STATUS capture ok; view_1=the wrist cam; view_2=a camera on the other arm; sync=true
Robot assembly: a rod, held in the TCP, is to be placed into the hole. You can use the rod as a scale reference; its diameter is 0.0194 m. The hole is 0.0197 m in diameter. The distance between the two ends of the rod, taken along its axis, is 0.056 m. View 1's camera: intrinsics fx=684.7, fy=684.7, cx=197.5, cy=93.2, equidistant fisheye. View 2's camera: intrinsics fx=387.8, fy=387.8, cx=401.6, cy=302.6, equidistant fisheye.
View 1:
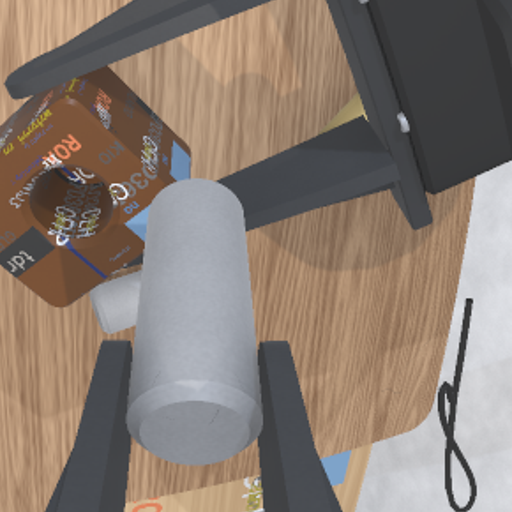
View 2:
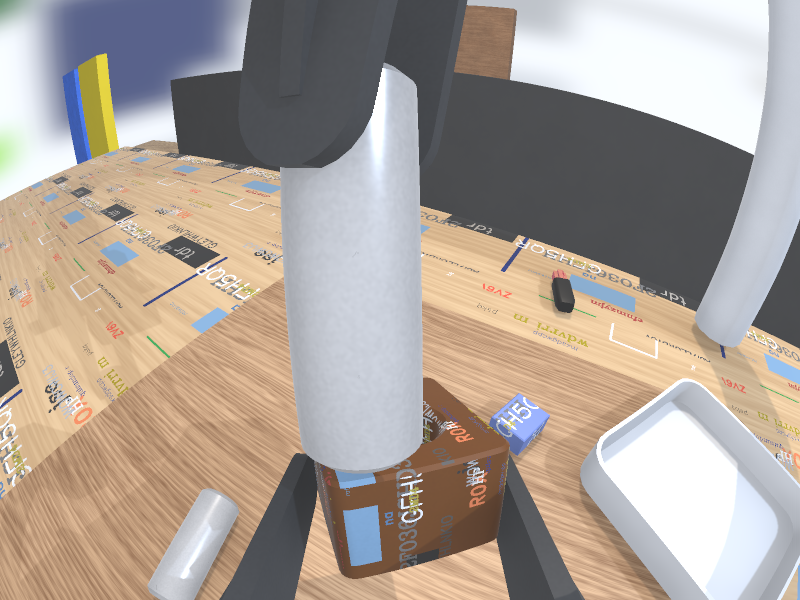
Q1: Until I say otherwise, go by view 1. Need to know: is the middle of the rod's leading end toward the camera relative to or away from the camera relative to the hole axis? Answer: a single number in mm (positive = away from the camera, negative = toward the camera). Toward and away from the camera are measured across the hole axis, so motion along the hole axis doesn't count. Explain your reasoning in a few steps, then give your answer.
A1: View 1: tip at x=196, y=213, hole at x=69, y=208
View 2: tip at x=362, y=446, hole at x=398, y=422
Let g be the gap along the axis, d the offset away from view 1's camera, and s the offset to the right in view 1
s ≈ 27.0 mm
In view 1 it looks -6.1 mm out along the axis: 0.58 g + 0.81 d - 0.12 s = -6.1
In view 2 it looks -3.8 mm out along the axis: 0.88 g + 0.26 d - 0.39 s = -3.8
Solving: g = 11.0 mm, d = -11.4 mm
Answer: -11.4
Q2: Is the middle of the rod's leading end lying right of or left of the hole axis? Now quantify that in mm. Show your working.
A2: Tip at x=196, y=213, hole at x=69, y=208
Gap along the axis ≈ 11.0 mm
Pushed straight in, it lands at x=196, y=185
Its miss has a component of 121.9 px right
Scale that way ≈ 4.52 px/mm
Offset = 121.9 / 4.52 = 27.0 mm
Answer: Right, 27.0 mm
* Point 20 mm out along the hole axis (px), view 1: x=53, y=262
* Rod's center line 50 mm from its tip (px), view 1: x=194, y=402
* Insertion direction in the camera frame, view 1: [0.00, -0.41, 0.91]
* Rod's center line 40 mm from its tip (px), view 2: x=350, y=186
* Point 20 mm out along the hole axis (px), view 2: x=396, y=343
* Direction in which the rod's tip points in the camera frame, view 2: [0.02, 0.98, 0.18]
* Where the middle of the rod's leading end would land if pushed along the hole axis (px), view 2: x=366, y=498
